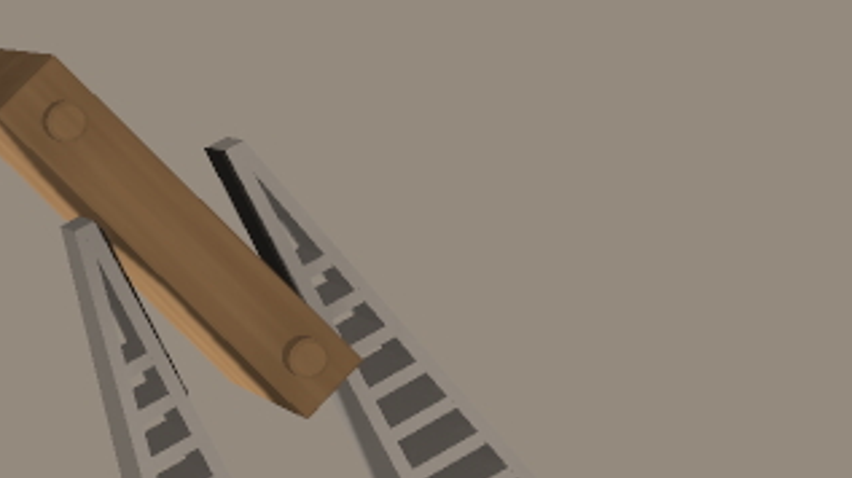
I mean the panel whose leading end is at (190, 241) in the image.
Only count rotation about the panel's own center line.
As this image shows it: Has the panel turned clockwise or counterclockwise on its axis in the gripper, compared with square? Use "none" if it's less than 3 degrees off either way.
Counterclockwise
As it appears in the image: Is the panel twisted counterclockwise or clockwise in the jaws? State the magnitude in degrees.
18 degrees counterclockwise
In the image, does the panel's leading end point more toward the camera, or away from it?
Toward
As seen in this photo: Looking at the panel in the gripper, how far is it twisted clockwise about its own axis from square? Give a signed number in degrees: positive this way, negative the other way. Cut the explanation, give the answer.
-18
